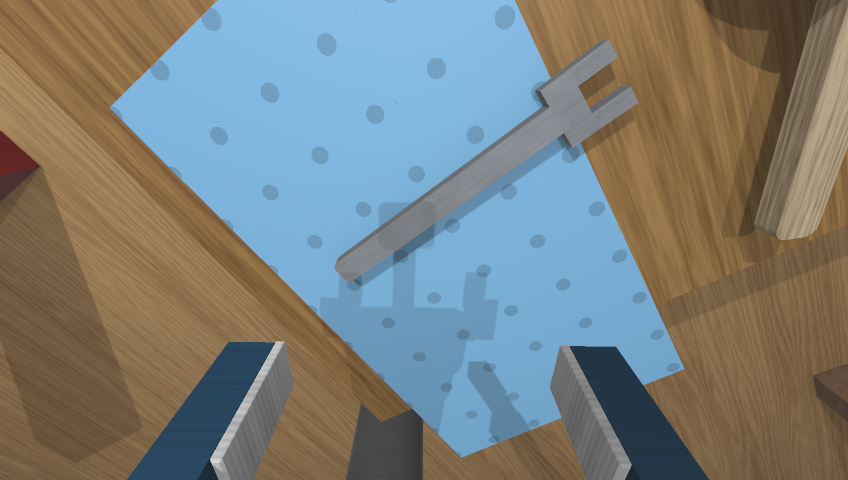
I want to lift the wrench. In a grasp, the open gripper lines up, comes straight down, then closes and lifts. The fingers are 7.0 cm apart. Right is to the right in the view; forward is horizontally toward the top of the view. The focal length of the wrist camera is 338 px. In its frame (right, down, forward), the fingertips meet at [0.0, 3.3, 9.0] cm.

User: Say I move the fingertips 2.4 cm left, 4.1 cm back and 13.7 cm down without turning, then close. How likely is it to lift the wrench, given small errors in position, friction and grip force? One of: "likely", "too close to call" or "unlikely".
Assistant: too close to call

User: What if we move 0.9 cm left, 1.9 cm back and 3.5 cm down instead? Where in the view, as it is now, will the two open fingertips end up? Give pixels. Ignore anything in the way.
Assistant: [309, 328] and [491, 331]

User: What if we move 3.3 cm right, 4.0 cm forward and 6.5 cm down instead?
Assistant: [418, 158] and [599, 160]

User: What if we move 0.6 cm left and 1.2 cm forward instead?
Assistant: [256, 325] and [537, 329]

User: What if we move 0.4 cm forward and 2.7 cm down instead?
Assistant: [317, 292] and [528, 295]

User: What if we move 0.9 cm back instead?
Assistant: [296, 387] and [548, 390]

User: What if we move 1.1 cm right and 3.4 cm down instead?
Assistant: [356, 289] and [552, 292]
